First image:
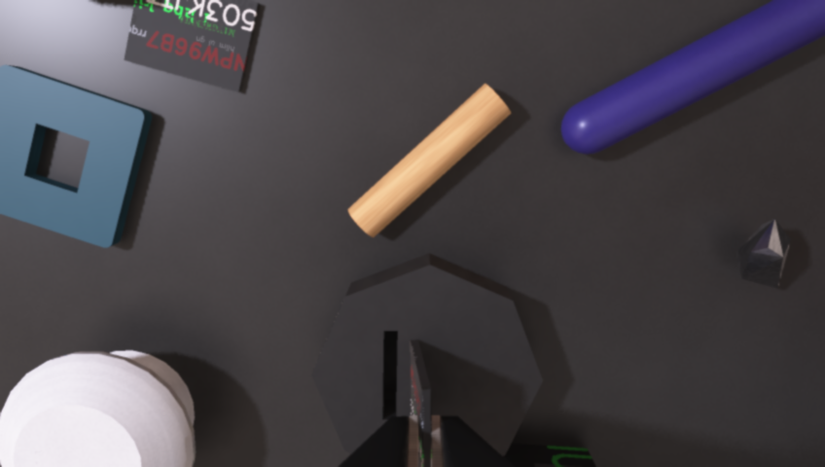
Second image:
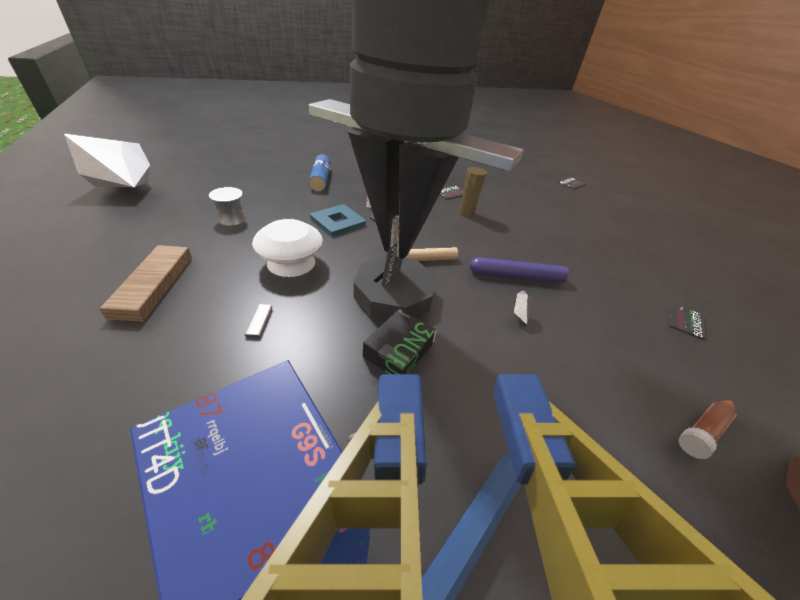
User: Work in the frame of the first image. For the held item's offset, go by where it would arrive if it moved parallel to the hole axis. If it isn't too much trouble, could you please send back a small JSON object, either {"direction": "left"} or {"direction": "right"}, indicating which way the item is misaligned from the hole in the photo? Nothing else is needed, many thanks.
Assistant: {"direction": "right"}
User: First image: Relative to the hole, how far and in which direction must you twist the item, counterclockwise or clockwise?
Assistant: Twist it 2° clockwise.
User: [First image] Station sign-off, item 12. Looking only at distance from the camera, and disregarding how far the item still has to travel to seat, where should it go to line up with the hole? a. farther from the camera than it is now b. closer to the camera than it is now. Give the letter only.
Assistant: b
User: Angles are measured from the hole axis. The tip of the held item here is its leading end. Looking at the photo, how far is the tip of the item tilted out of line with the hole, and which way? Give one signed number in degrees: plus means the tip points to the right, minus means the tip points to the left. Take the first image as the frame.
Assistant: -6°
